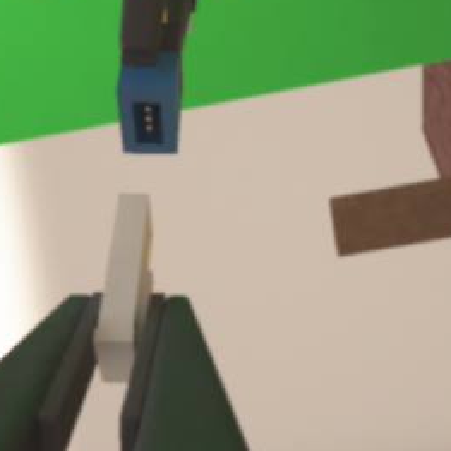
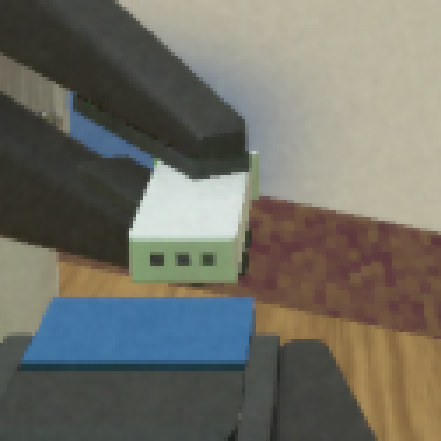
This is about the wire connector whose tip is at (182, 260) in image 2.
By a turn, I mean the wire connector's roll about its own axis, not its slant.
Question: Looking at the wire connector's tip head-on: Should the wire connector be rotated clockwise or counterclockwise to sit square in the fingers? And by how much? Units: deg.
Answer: 0 degrees
